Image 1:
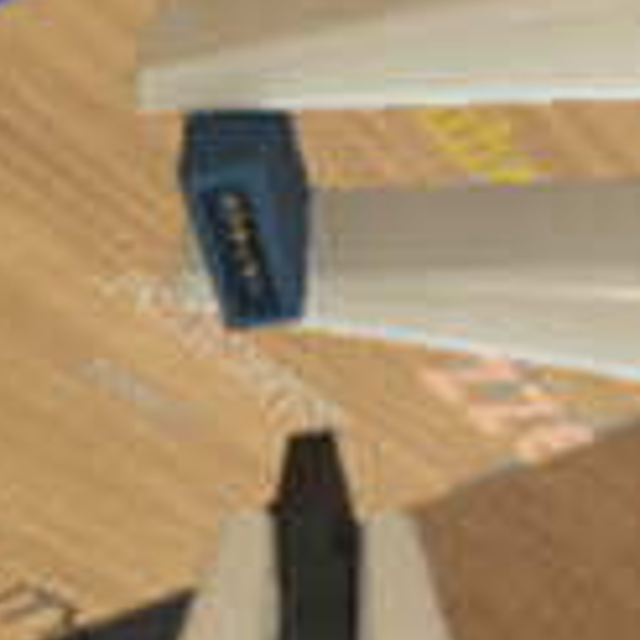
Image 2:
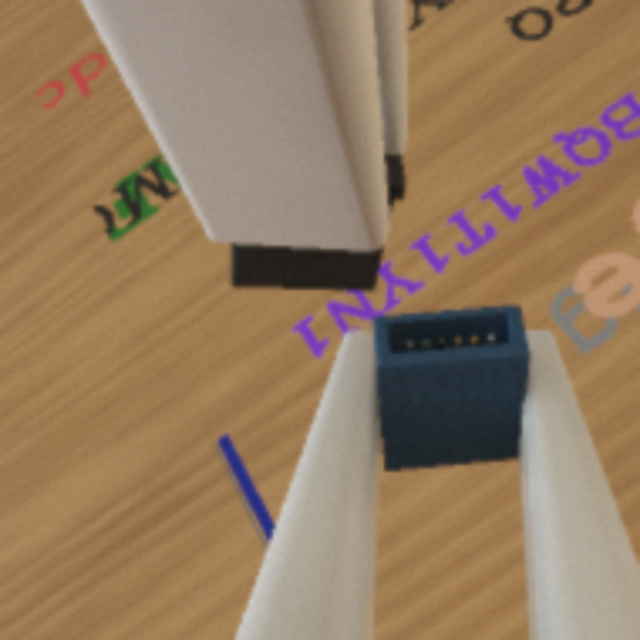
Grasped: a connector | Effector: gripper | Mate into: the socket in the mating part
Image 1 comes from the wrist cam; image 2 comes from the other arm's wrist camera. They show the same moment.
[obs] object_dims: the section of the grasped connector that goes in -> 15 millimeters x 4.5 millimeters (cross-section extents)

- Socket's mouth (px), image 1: (242, 253)
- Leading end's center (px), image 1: (328, 496)
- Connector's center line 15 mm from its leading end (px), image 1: (313, 585)
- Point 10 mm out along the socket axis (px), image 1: (235, 315)
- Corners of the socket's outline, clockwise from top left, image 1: (196, 190), (246, 181), (285, 312), (238, 320)
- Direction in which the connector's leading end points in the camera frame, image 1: [0.06, -0.58, 0.81]
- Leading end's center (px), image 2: (302, 275)
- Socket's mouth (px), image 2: (450, 333)
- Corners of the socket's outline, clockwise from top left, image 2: (385, 323), (509, 312), (515, 343), (389, 354)
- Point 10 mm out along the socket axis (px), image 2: (451, 278)
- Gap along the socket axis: 18 mm
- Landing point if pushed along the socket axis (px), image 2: (317, 379)
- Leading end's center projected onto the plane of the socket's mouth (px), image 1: (332, 375)
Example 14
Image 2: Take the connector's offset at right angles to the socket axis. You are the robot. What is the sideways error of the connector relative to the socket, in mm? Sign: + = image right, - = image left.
-16 mm
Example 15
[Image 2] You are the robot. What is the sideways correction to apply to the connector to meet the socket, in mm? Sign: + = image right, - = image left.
+16 mm
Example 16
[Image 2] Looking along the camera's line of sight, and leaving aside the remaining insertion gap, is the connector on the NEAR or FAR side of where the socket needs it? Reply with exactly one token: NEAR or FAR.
NEAR
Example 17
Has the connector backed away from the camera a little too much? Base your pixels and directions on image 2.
No
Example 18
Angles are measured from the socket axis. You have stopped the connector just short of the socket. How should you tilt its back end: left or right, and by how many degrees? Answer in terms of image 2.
Left, 11°
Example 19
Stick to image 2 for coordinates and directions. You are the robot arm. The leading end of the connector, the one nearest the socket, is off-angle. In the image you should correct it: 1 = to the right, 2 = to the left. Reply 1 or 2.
1
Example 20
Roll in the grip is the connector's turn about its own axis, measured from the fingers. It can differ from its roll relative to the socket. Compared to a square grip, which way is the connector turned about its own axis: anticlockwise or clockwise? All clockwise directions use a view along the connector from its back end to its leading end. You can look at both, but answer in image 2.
Anticlockwise
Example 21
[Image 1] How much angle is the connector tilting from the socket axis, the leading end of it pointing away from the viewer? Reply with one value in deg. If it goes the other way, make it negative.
+10
